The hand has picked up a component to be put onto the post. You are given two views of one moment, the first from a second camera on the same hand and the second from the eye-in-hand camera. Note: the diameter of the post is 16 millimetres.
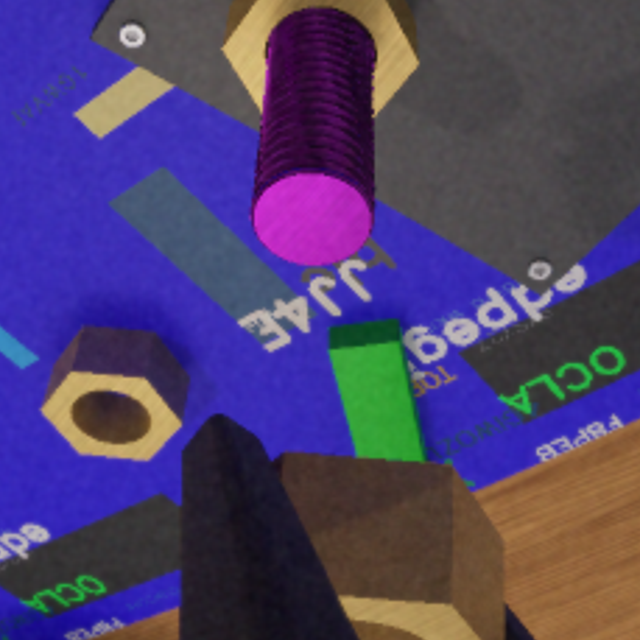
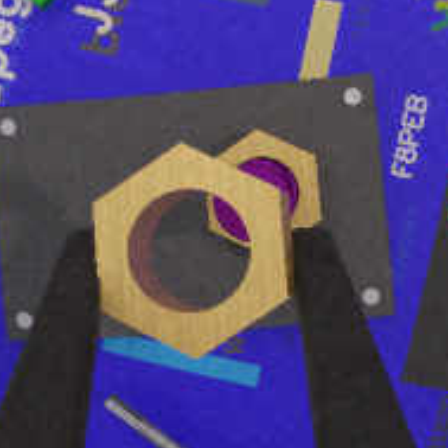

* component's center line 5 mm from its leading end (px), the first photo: (349, 572)
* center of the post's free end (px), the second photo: (253, 203)
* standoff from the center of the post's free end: 46.1 mm
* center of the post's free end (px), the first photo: (312, 221)
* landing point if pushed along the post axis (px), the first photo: (362, 218)
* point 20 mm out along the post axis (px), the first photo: (304, 335)
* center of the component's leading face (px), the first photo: (352, 526)
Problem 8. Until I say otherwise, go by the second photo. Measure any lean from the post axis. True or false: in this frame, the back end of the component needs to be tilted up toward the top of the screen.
False
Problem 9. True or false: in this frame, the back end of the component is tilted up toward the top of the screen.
True
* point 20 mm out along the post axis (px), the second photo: (246, 210)
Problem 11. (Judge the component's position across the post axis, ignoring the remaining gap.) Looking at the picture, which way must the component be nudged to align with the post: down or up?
Up
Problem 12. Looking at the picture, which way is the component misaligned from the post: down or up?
Down
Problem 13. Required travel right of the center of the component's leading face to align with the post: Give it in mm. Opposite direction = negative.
4.4
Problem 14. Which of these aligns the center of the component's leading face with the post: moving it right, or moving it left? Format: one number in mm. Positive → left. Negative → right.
-4.4
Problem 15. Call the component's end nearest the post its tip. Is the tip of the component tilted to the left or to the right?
The tip is tilted to the right.
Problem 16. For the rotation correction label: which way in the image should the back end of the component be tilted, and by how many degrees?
Right, 4°
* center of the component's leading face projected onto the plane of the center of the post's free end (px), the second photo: (230, 225)
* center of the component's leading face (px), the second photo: (206, 250)
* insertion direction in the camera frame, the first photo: [0.19, -0.65, 0.74]
